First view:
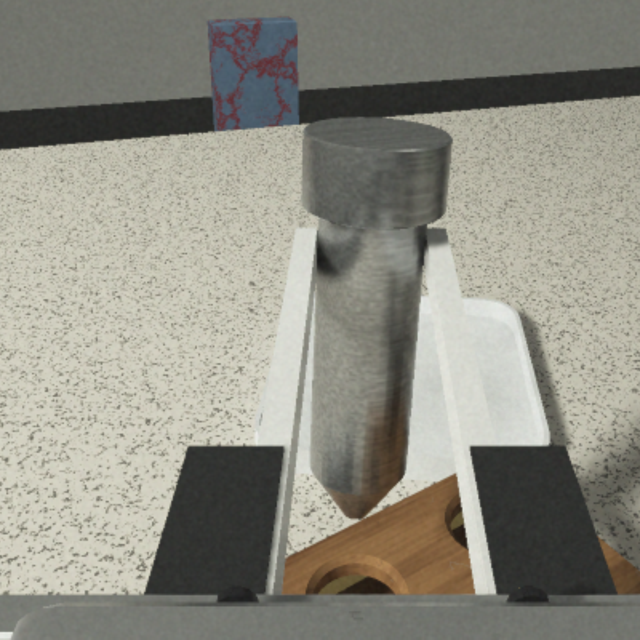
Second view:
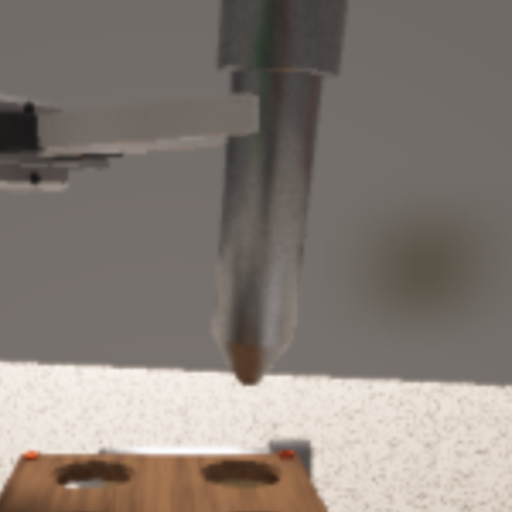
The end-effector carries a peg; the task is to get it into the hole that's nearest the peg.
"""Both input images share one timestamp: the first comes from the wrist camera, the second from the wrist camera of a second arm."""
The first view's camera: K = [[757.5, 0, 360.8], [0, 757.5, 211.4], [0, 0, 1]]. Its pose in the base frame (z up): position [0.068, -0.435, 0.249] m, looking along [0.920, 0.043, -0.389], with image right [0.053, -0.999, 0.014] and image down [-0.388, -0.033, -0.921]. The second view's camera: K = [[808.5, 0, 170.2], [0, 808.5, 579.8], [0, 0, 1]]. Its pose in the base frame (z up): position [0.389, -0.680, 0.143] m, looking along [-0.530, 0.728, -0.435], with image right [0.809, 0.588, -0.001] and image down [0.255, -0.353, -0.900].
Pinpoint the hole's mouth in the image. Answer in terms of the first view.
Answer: (357, 595)

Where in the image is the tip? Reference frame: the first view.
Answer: (355, 510)

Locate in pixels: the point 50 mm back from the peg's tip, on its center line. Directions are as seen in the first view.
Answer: (364, 360)

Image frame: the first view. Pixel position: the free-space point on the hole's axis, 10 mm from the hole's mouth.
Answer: (357, 572)

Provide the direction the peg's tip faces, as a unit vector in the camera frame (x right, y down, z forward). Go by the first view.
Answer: [-0.05, 0.95, 0.31]

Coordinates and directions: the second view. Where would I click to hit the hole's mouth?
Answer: (241, 473)

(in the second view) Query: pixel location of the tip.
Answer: (248, 382)

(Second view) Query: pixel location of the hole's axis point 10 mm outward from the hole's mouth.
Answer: (242, 447)

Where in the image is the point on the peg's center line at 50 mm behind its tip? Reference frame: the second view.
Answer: (262, 233)

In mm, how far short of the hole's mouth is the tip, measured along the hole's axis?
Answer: 34.0 mm

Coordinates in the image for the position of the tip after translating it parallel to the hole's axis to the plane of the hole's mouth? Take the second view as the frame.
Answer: (244, 473)

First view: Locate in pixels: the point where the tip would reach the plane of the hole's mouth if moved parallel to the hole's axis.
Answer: (353, 594)

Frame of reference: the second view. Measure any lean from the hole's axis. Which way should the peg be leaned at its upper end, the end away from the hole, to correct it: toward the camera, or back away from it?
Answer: Back away from it

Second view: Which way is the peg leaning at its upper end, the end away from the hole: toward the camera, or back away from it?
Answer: Toward the camera

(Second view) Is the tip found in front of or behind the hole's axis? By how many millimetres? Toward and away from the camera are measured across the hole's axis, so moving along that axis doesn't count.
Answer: Behind, 0.5 mm

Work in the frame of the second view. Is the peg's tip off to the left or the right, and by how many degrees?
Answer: The left, 3°
